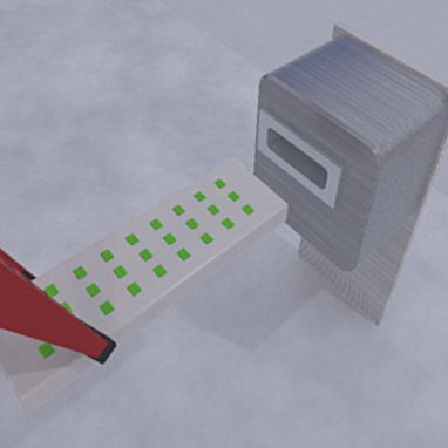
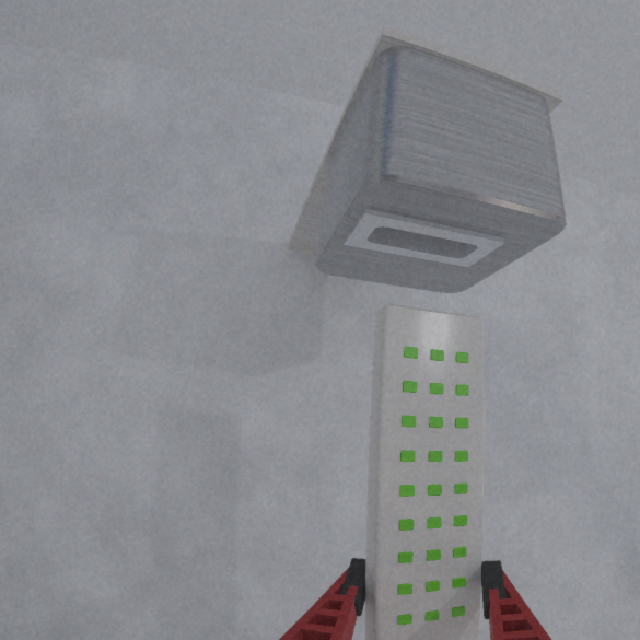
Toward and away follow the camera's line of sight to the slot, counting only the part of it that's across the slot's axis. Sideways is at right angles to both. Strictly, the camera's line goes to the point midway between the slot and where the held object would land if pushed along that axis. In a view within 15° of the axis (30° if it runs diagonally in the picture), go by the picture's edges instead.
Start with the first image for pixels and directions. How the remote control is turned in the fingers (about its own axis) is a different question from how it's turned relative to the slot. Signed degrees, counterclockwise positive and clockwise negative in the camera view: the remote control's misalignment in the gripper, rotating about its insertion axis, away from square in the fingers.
-28°
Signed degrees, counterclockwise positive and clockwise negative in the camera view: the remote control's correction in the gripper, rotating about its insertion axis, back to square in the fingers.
28°
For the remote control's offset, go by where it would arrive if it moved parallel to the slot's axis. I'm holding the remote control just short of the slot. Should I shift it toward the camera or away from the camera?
I should shift it away from the camera.
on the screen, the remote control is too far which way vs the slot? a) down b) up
a
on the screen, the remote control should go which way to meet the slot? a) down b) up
b
